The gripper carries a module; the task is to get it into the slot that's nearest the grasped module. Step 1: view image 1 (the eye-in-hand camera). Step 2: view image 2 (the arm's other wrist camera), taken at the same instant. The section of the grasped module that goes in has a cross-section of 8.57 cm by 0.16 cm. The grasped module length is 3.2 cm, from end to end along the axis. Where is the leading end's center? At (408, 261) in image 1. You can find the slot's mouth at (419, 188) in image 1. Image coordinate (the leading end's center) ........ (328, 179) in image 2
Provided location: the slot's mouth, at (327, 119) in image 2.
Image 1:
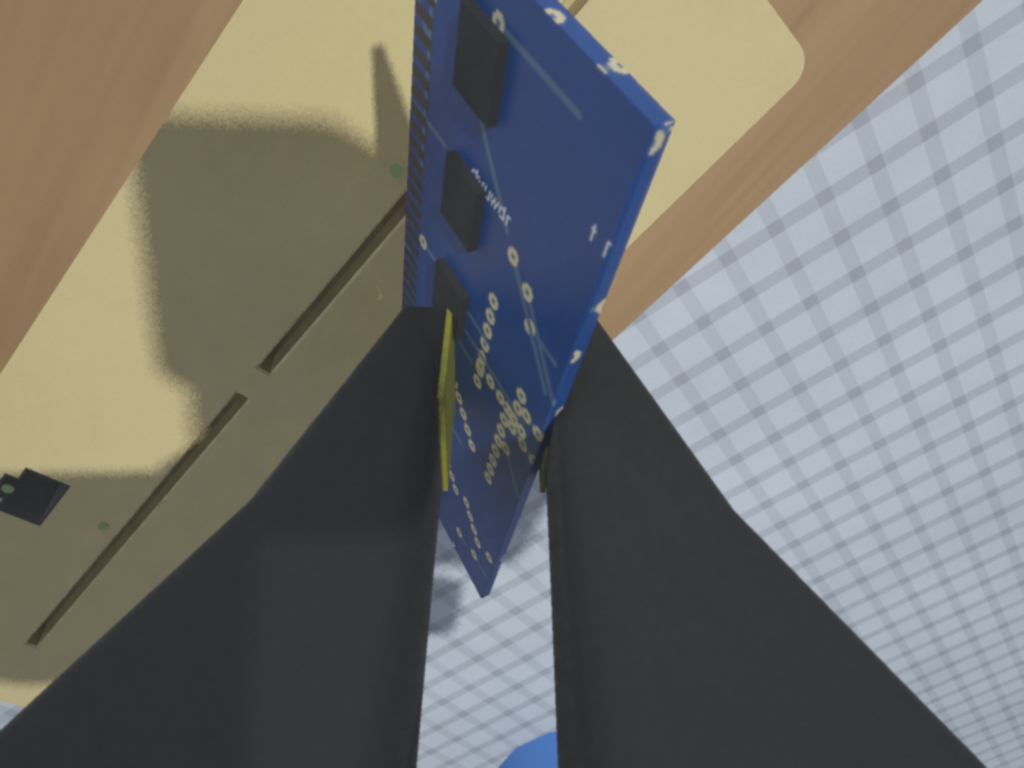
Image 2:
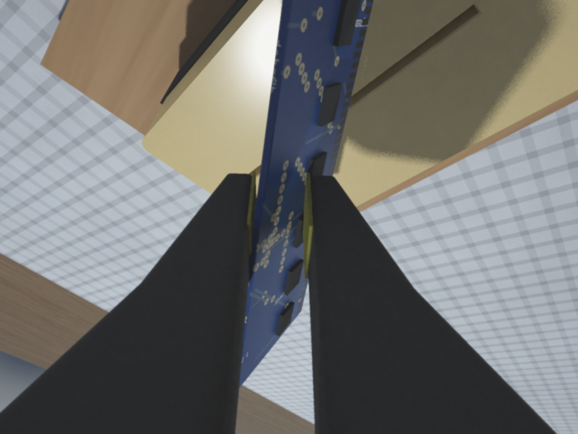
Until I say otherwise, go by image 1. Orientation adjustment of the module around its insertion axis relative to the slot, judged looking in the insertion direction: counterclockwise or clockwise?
clockwise

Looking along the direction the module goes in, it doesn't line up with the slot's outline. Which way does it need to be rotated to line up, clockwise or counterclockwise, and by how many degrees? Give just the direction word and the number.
clockwise 41
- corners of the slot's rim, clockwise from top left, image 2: (235, 184), (467, 9), (473, 17), (240, 187)

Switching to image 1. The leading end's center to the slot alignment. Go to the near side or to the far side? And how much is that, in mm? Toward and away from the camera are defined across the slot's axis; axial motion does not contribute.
near side, 0.6 mm
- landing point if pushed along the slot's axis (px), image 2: (335, 118)

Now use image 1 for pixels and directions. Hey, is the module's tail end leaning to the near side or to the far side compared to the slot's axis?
far side
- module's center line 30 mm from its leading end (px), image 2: (262, 231)
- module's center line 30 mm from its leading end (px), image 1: (524, 450)
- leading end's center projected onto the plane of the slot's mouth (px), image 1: (405, 192)
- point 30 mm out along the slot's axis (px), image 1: (426, 278)
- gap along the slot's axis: 24.1 mm
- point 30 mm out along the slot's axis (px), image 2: (317, 198)

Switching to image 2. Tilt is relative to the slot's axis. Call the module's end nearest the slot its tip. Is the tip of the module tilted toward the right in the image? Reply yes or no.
yes

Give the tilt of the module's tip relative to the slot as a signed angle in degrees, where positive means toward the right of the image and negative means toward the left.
+22°
